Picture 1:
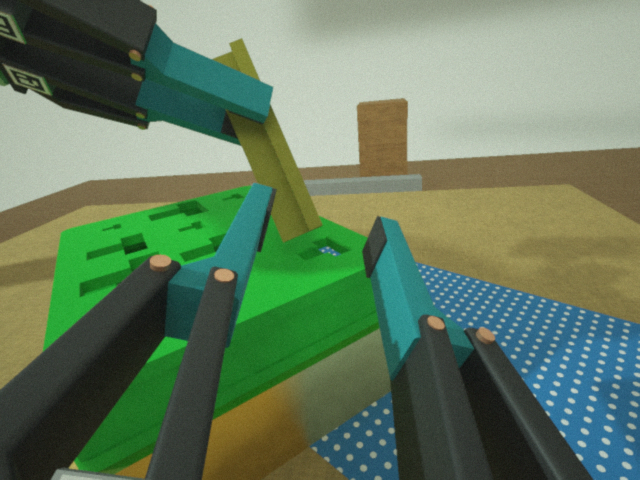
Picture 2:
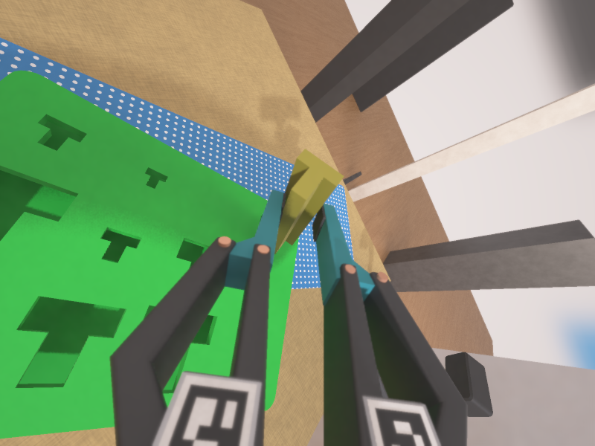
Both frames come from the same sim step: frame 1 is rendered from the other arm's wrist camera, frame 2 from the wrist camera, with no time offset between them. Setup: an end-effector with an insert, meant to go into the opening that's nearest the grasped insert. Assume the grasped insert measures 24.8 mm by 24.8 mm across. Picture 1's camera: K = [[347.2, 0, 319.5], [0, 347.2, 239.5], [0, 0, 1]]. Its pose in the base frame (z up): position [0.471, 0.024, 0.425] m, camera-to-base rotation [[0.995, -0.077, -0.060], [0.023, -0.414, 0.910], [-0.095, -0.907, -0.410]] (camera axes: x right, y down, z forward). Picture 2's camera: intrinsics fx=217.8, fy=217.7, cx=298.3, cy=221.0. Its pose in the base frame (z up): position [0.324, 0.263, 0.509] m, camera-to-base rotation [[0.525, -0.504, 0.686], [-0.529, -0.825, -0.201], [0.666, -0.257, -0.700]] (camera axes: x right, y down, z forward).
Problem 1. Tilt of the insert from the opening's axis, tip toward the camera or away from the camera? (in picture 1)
Toward
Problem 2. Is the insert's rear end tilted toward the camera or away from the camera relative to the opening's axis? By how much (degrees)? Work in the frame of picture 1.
Away, 24°
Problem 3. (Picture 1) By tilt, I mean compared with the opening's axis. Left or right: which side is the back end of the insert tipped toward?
Left
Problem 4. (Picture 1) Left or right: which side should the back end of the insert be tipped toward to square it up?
Right
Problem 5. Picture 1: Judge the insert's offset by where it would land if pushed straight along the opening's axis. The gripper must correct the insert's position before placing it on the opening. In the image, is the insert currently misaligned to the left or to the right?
To the left
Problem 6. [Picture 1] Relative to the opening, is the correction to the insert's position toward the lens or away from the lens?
Away from the lens
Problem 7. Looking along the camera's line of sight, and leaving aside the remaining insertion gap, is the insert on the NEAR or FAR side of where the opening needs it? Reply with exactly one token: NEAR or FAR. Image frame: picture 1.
NEAR
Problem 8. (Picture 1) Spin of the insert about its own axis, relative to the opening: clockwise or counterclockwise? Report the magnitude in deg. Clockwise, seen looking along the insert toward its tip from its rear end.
Clockwise, 24°
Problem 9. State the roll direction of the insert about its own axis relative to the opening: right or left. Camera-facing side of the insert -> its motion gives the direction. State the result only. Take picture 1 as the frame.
Left
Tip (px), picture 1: (302, 234)
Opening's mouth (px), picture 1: (319, 249)
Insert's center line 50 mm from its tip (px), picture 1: (269, 157)
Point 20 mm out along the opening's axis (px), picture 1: (316, 220)
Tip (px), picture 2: (279, 241)
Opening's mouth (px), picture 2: (270, 232)
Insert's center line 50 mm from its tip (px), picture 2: (288, 223)
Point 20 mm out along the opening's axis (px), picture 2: (282, 227)
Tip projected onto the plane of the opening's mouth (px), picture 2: (270, 244)
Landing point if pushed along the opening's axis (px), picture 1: (305, 256)
